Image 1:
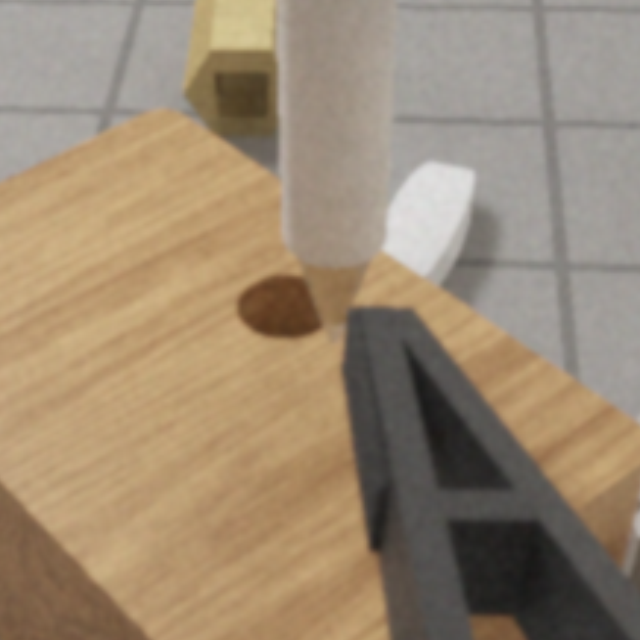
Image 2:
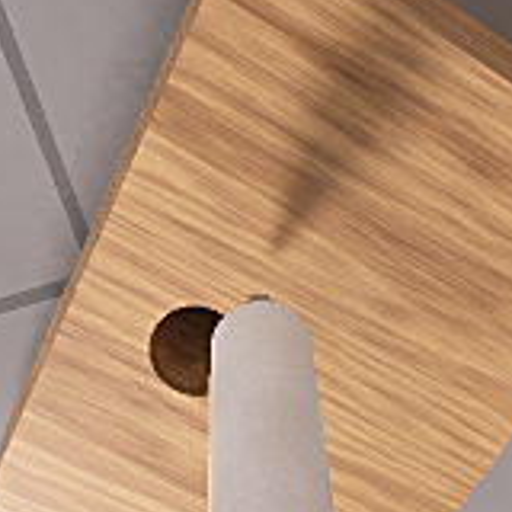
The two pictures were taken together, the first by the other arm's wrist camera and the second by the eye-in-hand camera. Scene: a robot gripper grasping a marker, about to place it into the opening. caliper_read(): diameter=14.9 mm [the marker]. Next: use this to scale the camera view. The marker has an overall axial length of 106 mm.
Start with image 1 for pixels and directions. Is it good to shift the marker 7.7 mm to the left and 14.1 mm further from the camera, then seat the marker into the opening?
Yes. It's already straight, so go ahead.
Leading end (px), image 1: [334, 340]
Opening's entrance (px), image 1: [285, 306]
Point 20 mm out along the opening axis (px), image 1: [285, 208]
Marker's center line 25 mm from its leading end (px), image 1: [335, 212]
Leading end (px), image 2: [258, 294]
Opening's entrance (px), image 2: [196, 352]
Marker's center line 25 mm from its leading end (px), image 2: [262, 362]
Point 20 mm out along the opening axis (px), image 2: [190, 405]
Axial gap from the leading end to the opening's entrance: 5.4 mm
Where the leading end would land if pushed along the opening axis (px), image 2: [258, 282]
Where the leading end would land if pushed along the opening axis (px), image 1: [333, 366]
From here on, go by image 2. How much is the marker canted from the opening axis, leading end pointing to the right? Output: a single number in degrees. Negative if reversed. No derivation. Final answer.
-1
